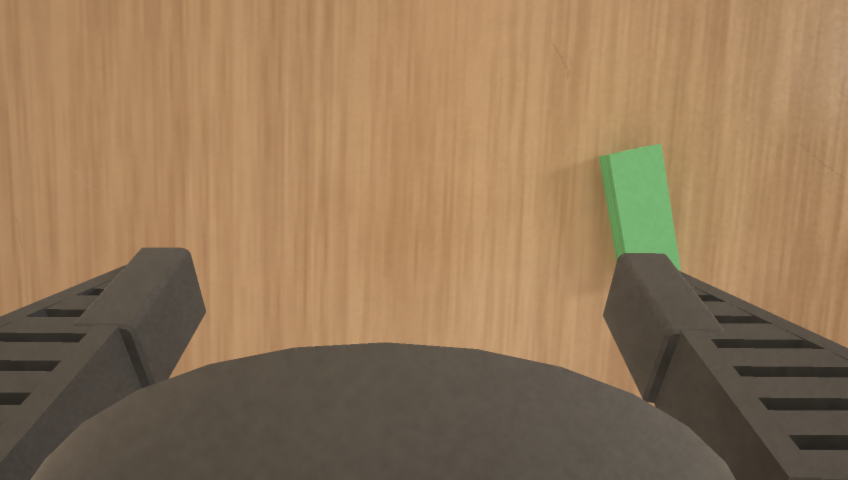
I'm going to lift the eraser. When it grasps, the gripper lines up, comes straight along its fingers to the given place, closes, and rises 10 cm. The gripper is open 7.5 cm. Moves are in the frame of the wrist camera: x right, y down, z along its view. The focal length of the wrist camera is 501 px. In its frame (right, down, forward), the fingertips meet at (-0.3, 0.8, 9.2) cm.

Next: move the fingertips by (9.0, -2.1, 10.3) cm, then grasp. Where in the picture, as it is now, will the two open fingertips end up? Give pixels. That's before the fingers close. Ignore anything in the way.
(549, 204) and (740, 207)

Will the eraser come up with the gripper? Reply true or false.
true

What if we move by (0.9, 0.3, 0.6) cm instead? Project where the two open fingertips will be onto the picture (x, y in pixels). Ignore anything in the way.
(257, 292) and (643, 296)
